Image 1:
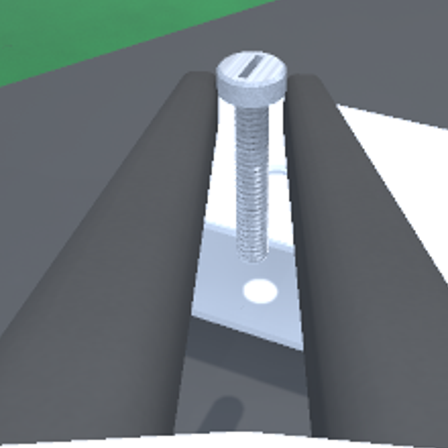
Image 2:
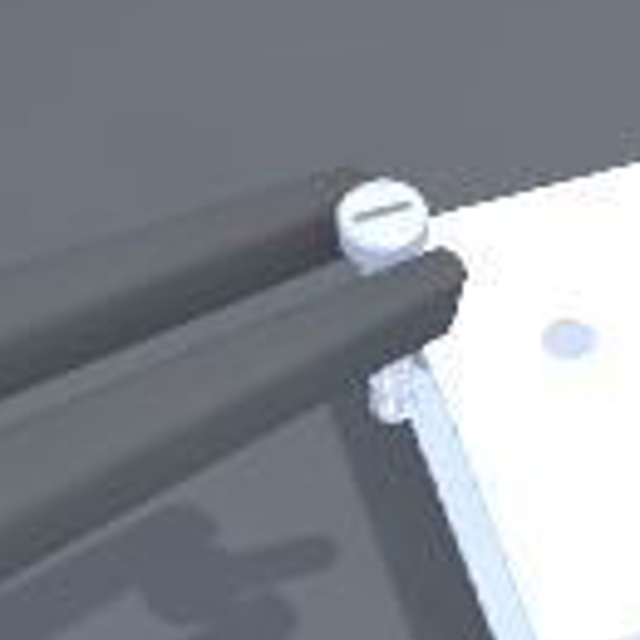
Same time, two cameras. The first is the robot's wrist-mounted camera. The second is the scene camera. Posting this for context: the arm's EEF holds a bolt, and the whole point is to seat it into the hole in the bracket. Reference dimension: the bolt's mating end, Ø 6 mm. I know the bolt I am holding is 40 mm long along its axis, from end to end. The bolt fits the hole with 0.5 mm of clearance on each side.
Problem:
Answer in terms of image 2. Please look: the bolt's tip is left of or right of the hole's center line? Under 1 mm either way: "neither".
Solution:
Left
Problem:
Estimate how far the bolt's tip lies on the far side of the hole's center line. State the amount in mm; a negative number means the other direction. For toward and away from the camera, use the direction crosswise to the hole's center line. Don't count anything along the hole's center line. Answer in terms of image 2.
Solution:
-13.0
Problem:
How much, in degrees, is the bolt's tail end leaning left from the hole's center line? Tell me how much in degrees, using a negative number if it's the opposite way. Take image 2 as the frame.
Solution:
1
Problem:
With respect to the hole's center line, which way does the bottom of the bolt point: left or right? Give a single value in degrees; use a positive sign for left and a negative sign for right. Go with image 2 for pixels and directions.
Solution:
-1
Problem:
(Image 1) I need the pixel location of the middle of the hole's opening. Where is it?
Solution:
(277, 176)
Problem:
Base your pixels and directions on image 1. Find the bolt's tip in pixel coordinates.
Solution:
(252, 254)
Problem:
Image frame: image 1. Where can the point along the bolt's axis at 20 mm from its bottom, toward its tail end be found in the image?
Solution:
(252, 166)
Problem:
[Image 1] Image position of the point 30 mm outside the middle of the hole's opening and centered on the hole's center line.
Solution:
(283, 52)
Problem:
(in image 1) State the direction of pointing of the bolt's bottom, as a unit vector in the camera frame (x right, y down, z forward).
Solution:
[0.00, 0.87, 0.48]
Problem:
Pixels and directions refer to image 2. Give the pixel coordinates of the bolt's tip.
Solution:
(393, 405)
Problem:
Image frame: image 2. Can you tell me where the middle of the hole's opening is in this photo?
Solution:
(567, 334)
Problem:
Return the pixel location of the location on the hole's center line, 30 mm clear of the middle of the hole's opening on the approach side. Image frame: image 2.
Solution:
(571, 194)
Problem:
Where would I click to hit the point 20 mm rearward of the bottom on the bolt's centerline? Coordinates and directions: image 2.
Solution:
(388, 311)
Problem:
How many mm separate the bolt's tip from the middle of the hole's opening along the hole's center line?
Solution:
1.8 mm
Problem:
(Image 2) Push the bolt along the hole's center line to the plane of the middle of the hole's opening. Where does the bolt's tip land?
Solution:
(393, 413)
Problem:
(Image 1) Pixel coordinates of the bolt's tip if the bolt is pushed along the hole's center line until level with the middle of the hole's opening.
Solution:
(252, 261)
